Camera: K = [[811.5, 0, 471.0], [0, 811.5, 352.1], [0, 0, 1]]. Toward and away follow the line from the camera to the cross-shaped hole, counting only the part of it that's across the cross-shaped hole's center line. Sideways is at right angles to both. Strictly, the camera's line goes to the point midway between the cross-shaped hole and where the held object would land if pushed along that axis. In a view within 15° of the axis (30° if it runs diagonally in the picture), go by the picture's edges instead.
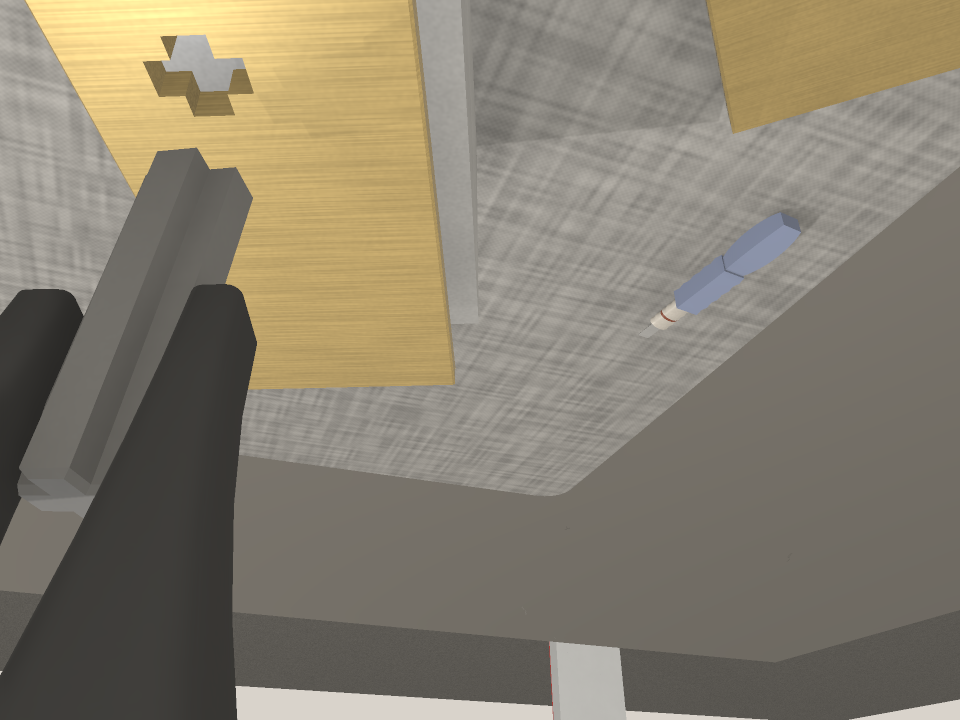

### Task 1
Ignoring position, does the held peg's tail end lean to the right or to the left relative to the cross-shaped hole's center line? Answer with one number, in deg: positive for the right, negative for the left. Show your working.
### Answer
Tip at (201, 182)
30 mm back along its center line: (113, 414)
If it were straight, that would be at (145, 421)
The difference has a component of 33.7 px to the left
At about 11.72 px/mm, that's 33.7 / 11.72 = 2.9 mm
Its tail end leans asin(2.9 / 30) = 6° that way, so its tip points to the right
Answer: -6
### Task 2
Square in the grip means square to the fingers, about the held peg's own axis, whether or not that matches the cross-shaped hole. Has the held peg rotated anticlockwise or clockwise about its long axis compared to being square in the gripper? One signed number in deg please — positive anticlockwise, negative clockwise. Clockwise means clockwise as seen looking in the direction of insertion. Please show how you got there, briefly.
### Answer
Across its tip, its midline runs from (163, 185) to (240, 179)
Square in the fingers, that would run from (160, 181) to (242, 183)
So it's rolled about 8° anticlockwise
Answer: 8
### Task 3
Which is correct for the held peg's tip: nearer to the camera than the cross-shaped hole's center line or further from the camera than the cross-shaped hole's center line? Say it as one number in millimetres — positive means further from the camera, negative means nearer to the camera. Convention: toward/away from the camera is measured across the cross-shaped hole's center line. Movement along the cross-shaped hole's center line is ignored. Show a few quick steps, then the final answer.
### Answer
Tip at (201, 182), cross-shaped hole at (199, 77)
Gap along the axis ≈ 10.3 mm
Pushed straight in, it lands at (216, 118)
Its miss has a component of 33.3 px further from the camera
Scale that way ≈ 6.43 px/mm
Offset = 33.3 / 6.43 = 5.2 mm
Answer: 5.2
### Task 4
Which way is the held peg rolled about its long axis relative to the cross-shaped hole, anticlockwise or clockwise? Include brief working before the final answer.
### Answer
Across its tip, its midline runs from (163, 185) to (240, 179)
Matched to the cross-shaped hole, that would run from (160, 180) to (242, 183)
So it's rolled about 8° anticlockwise
Answer: anticlockwise
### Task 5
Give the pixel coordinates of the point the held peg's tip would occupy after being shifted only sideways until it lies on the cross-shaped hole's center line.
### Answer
(182, 142)
